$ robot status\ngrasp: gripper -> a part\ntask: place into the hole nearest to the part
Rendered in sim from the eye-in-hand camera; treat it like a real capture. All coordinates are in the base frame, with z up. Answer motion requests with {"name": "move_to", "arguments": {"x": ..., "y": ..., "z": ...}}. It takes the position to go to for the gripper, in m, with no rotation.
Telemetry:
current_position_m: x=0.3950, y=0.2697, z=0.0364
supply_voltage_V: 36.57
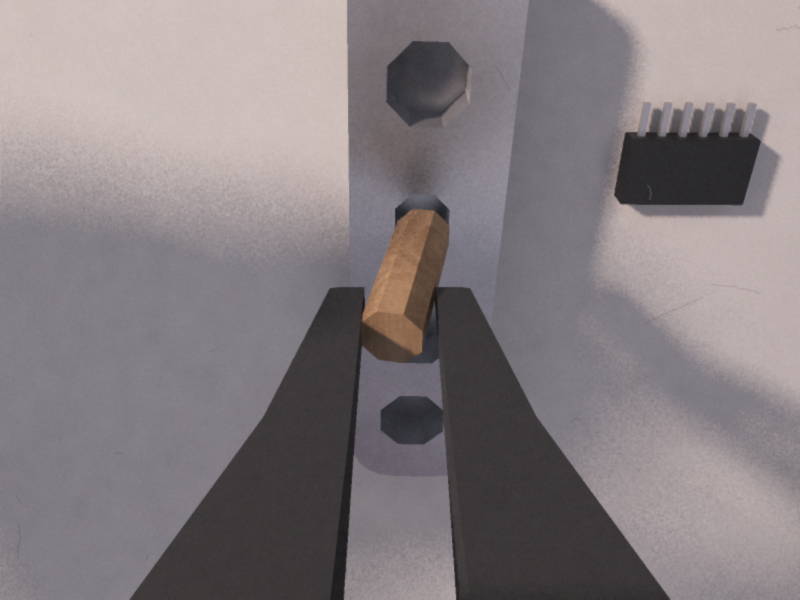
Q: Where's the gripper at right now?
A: x=0.3950, y=0.2697, z=0.0364

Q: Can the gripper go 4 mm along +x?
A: {"name": "move_to", "arguments": {"x": 0.3990, "y": 0.2697, "z": 0.0364}}
